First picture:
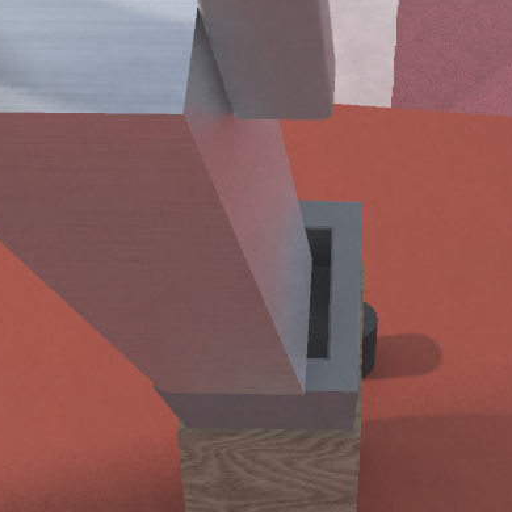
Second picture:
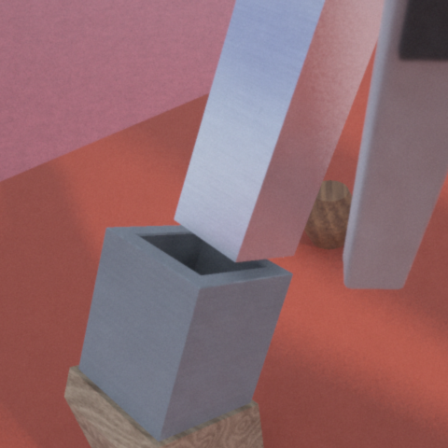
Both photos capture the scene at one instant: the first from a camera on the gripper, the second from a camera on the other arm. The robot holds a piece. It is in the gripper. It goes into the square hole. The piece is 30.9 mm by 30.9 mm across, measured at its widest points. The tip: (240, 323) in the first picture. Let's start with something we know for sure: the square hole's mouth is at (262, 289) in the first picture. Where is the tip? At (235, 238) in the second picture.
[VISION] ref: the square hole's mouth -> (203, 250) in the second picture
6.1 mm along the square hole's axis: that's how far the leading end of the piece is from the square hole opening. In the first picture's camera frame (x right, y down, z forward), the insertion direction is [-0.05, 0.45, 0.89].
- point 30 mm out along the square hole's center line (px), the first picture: (254, 247)
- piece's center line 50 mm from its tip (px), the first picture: (198, 248)
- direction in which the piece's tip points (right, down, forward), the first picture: [0.02, 0.46, 0.89]
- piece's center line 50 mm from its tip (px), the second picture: (283, 95)
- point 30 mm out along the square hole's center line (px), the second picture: (225, 166)
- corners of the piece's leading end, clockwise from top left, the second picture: (173, 219), (235, 218), (293, 255), (235, 262)
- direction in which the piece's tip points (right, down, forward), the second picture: [-0.33, 0.86, 0.38]
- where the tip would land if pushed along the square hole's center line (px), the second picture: (230, 253)
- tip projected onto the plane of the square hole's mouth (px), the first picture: (242, 330)

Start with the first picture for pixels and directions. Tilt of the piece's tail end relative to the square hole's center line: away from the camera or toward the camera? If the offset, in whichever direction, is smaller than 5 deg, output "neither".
neither

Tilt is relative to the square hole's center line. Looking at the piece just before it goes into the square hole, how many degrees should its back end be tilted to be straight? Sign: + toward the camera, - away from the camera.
+2°

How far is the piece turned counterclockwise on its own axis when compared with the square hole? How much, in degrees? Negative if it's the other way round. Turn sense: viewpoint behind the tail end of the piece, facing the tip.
-1

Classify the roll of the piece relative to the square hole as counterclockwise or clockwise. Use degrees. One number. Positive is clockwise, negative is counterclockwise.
1

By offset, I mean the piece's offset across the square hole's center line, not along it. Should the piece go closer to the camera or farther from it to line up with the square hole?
Farther

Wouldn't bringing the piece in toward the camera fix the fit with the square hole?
No

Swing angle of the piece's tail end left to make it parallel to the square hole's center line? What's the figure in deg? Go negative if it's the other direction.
-3

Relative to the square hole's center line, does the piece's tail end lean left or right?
left
